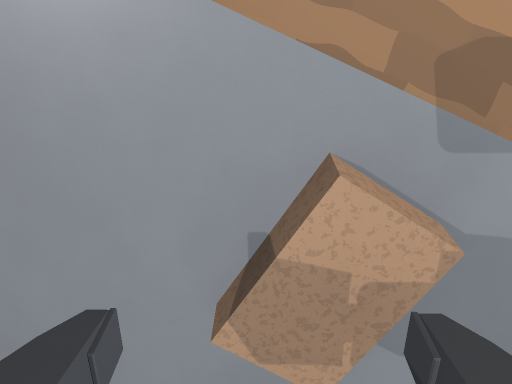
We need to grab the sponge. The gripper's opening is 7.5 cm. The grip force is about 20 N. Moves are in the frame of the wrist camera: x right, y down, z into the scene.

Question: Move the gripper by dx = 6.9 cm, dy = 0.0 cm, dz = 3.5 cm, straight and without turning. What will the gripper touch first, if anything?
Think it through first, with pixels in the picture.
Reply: Path of the gripper's tip: (262, 330) to (460, 296)
Height above the table: 7.8 cm to 4.4 cm
Nothing is in the way.
Answer: Nothing
